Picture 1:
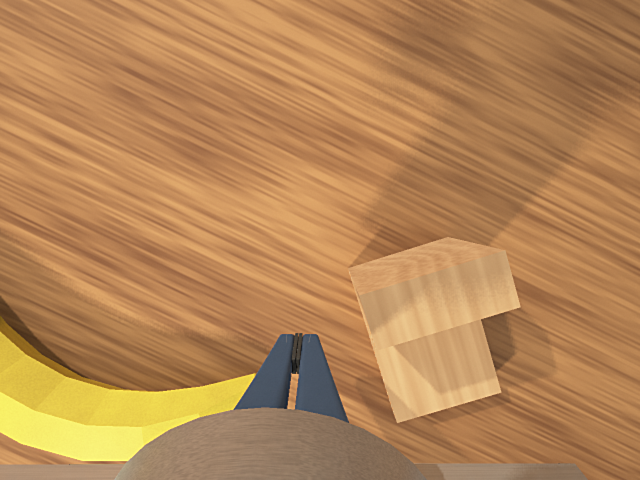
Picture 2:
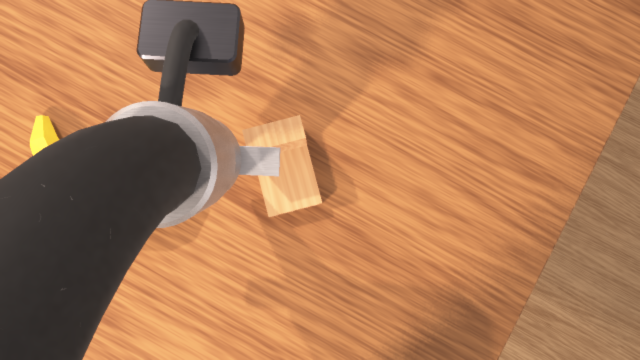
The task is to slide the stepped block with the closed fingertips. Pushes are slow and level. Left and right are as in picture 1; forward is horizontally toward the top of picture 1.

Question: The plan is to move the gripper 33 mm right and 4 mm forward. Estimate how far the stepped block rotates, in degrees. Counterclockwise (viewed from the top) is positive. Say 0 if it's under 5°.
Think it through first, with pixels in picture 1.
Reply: The push goes from [299, 340] to [379, 331].
In picture 1, it goes mostly right.
The center of mass is at [422, 312]. Projected to the push's height, it's at [437, 327].
The push's line passes through the center of mass.
Pushing right, through the center of mass, slides it with almost no turn.
Answer: 0
